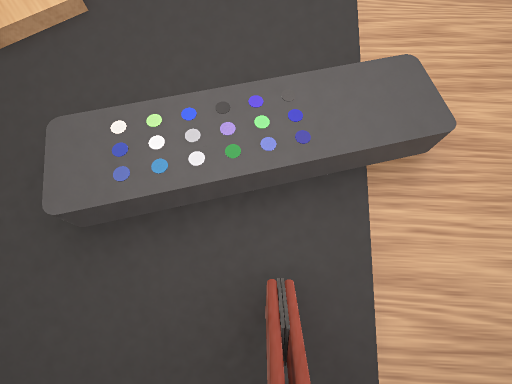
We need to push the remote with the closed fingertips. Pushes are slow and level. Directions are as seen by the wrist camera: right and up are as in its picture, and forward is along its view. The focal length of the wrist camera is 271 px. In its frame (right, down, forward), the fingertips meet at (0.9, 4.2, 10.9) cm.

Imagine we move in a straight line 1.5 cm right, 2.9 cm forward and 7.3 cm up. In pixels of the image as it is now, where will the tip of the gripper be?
(302, 130)

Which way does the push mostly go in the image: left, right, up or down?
up

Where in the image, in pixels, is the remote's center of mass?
(253, 135)

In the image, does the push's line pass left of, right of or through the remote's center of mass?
Right of it

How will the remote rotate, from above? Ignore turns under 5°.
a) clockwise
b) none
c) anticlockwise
c
